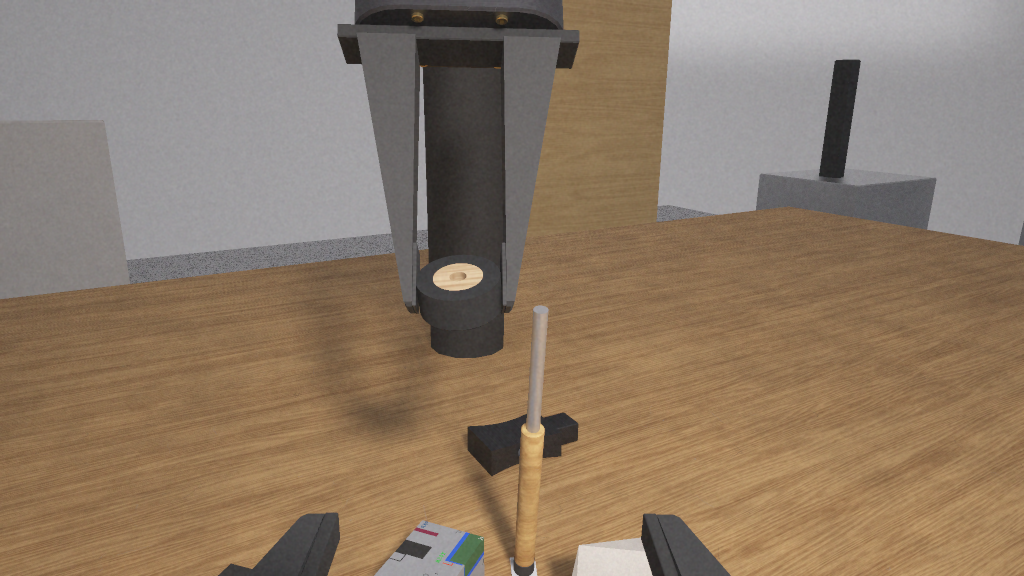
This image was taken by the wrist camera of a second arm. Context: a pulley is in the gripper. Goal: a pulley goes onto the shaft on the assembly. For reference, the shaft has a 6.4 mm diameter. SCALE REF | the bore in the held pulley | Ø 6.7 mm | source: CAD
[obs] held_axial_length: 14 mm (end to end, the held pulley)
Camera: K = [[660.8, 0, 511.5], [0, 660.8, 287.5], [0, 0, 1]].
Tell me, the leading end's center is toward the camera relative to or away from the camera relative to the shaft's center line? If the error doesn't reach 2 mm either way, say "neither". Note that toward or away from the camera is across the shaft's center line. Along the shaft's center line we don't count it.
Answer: Toward
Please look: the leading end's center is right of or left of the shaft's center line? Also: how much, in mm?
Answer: Left, 32 mm
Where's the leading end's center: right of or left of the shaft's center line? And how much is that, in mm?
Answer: Left, 32 mm
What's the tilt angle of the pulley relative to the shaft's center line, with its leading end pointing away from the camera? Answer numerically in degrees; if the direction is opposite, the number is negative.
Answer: 3
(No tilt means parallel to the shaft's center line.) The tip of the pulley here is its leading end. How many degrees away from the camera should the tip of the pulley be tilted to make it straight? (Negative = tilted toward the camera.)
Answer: -3°
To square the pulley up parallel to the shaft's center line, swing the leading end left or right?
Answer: Left
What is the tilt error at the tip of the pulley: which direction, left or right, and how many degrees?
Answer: Right, 5°
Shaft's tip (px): [540, 309]
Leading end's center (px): [461, 307]
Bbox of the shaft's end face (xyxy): [533, 305, 548, 313]
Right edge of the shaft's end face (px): [548, 309]
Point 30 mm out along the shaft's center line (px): [545, 245]
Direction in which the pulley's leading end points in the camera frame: [0.05, 0.83, 0.55]
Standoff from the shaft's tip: 7 mm
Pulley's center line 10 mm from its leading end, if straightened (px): [461, 285]
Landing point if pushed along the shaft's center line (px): [461, 322]
